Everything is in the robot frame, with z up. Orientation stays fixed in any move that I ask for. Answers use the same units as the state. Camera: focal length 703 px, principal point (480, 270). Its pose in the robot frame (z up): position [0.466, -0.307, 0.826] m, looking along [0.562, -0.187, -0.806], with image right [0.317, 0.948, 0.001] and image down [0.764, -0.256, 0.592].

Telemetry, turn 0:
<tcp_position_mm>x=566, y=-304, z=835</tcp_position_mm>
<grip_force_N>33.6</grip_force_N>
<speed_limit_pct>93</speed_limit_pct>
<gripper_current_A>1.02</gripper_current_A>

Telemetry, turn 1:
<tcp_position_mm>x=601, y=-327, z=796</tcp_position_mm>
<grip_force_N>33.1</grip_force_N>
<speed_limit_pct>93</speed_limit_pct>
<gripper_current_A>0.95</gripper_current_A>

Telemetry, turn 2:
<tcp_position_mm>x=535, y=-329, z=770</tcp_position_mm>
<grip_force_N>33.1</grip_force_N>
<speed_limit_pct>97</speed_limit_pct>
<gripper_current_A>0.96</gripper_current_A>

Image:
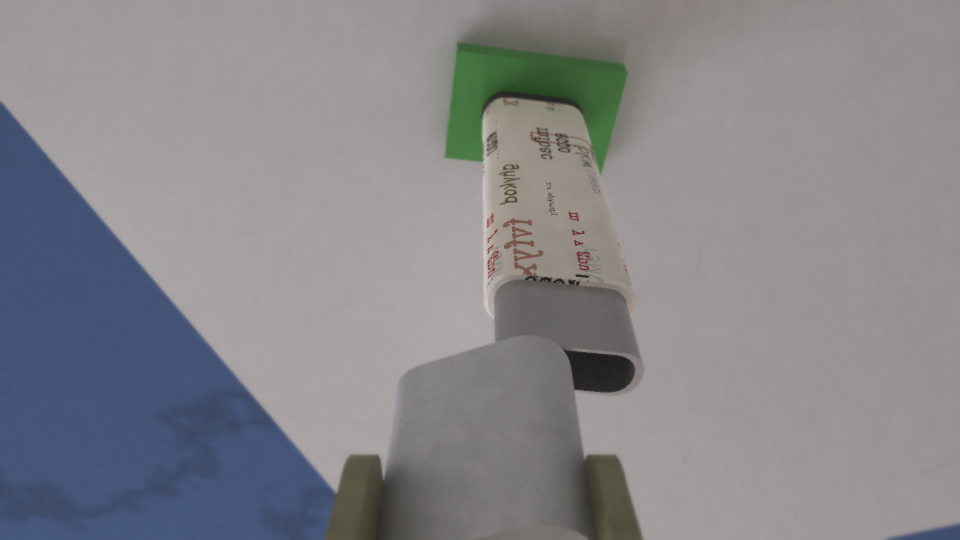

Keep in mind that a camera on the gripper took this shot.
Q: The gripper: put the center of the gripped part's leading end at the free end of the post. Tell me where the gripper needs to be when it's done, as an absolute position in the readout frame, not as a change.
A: x=537, y=-316, z=770
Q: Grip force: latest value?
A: 33.1 N
